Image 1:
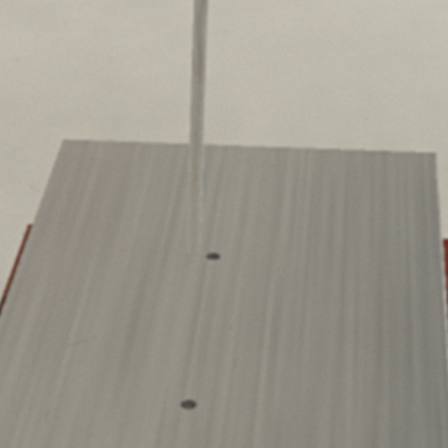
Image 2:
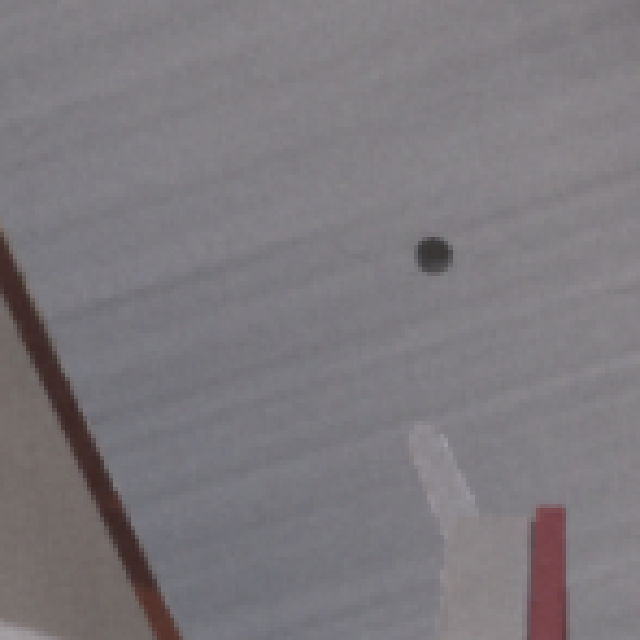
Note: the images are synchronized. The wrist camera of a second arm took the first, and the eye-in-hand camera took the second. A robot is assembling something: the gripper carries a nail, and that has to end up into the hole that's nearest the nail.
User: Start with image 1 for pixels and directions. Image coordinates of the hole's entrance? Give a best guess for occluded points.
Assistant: [188, 404]
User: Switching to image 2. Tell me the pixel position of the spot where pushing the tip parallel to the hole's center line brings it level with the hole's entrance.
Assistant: [437, 263]
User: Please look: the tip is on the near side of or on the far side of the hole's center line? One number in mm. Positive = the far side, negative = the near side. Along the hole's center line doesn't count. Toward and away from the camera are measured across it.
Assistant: 0.4
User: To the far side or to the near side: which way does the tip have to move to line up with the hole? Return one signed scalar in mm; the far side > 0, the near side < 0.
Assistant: -0.4
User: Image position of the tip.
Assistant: [418, 423]
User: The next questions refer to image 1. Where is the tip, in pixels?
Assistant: [192, 262]
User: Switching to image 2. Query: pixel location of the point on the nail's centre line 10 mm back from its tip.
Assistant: [448, 494]
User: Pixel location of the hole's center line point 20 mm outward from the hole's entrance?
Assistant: [416, 393]
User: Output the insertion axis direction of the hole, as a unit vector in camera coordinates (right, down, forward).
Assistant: [0.00, -0.44, 0.90]
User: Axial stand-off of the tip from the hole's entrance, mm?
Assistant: 22.8 mm
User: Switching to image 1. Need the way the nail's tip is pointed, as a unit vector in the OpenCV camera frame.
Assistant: [-0.05, 0.98, 0.18]
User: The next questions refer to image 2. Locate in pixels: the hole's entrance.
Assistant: [433, 255]
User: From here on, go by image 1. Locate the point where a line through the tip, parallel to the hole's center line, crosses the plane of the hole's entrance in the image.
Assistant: [192, 404]
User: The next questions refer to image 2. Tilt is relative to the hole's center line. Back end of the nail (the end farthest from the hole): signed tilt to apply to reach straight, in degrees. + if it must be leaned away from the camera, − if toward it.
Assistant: 5°
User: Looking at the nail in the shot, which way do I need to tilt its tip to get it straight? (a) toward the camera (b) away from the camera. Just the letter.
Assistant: a
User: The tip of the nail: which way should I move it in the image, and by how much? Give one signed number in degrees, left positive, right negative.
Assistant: -11°
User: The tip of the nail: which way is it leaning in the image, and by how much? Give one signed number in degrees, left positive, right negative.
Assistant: 11°
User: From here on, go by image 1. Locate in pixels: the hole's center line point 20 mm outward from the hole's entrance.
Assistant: [188, 280]
